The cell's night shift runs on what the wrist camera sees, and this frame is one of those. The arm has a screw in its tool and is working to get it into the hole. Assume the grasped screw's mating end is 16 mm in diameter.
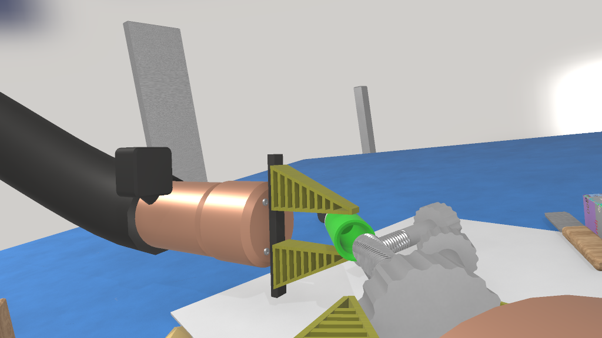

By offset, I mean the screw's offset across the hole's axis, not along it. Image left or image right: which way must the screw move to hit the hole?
Image left

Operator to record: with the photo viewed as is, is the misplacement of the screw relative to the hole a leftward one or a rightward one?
Rightward

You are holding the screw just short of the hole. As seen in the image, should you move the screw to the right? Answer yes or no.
No
